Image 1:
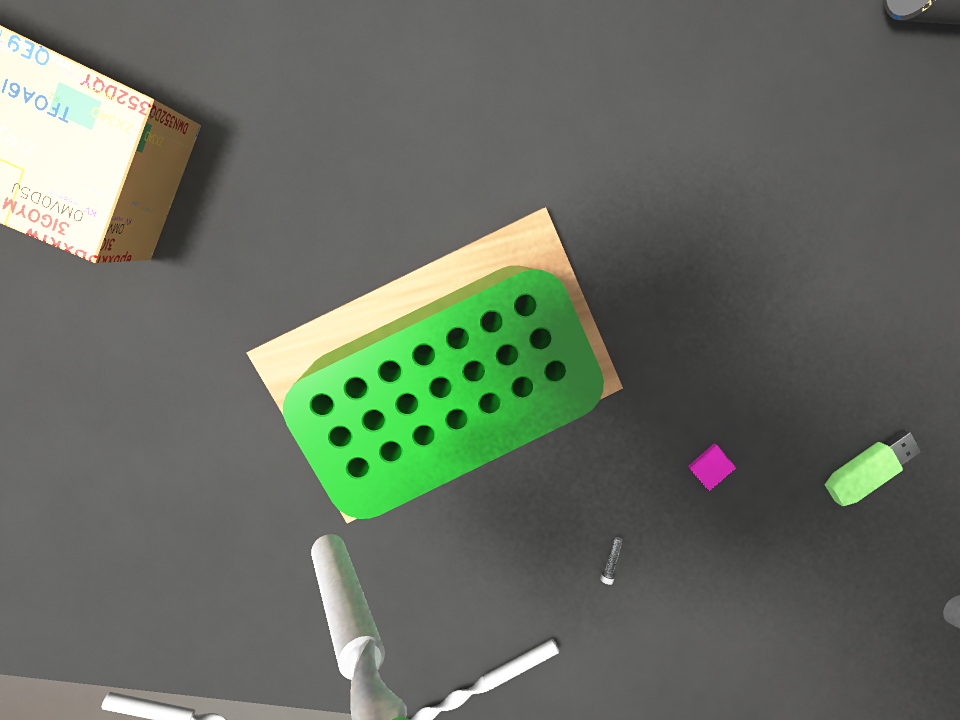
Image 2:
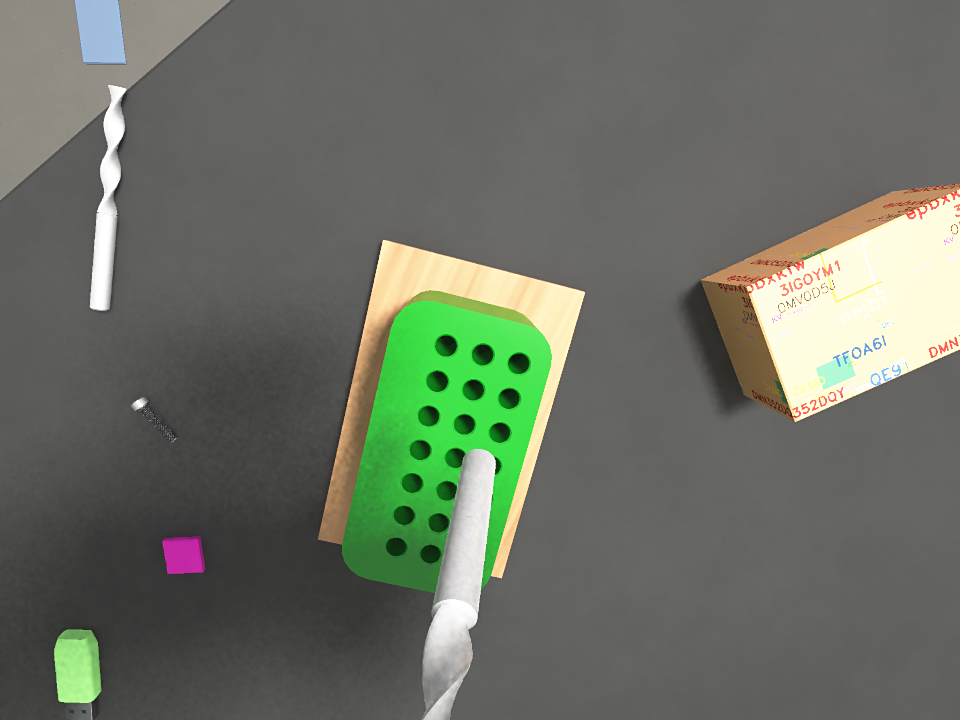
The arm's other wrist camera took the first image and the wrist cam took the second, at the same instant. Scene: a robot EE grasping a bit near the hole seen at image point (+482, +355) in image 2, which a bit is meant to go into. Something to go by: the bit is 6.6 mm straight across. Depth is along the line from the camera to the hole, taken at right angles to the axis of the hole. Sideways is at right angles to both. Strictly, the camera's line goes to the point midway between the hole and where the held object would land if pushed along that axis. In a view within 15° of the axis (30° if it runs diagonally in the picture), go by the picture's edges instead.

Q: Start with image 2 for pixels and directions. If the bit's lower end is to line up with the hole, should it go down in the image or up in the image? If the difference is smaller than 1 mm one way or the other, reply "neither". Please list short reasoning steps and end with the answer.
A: Leading end at (479, 460), hole at (482, 355)
Gap along the axis ≈ 73.5 mm
Pushed straight in, it lands at (471, 375)
Its miss has a component of 20.3 px down in the image
Scale that way ≈ 2.99 px/mm
Offset = 20.3 / 2.99 = 6.8 mm
Answer: Up

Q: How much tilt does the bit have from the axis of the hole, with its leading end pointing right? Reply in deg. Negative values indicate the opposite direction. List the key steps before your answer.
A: Leading end at (479, 460)
30 mm back along its center line: (460, 579)
If it were straight, that would be at (486, 537)
The difference has a component of 26.4 px left
At about 6.65 px/mm, that's 26.4 / 6.65 = 4.0 mm
Its rear end leans asin(4.0 / 30) = 8° that way, so its leading end points right
Answer: 8

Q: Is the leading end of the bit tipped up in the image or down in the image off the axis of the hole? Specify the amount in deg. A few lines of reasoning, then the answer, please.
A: Leading end at (479, 460)
30 mm back along its center line: (460, 579)
If it were straight, that would be at (486, 537)
The difference has a component of 46.5 px down in the image
At about 6.03 px/mm, that's 46.5 / 6.03 = 7.7 mm
Its rear end leans asin(7.7 / 30) = 15° that way, so its leading end points up in the image
Answer: Up, 15 degrees
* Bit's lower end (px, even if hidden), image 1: (327, 548)
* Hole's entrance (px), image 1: (340, 437)
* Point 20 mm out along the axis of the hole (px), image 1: (331, 459)
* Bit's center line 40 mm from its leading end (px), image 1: (366, 673)
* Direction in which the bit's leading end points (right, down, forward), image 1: [-0.38, -0.12, 0.92]
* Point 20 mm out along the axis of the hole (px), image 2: (485, 368)
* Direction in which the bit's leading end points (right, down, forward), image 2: [0.10, -0.45, 0.89]
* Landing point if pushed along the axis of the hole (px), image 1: (363, 431)
